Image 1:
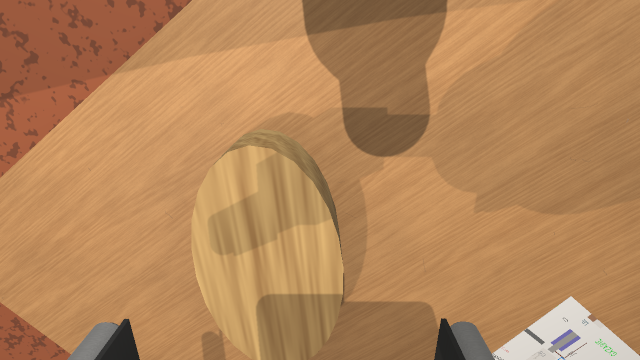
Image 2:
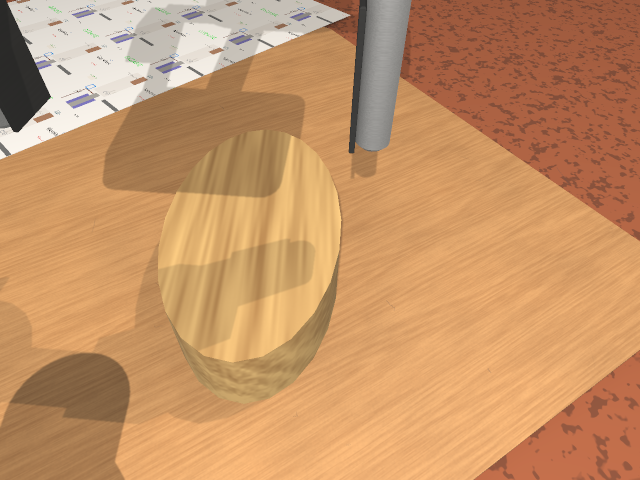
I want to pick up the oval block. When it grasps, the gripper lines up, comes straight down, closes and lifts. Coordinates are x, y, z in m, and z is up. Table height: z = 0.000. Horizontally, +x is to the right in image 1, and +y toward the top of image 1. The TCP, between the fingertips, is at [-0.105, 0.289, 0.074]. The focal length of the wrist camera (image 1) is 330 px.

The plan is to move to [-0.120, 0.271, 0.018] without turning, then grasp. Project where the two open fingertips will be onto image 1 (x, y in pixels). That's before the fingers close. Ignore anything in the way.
[172, 274] and [360, 274]

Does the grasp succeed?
Yes.

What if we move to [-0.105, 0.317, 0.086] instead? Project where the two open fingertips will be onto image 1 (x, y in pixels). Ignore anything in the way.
[85, 293] and [468, 292]

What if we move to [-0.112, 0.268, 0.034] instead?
[176, 303] and [383, 303]

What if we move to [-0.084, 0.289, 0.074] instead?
[205, 342] and [505, 341]

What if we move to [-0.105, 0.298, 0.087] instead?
[101, 356] and [458, 355]

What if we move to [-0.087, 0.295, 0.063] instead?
[204, 300] and [482, 299]
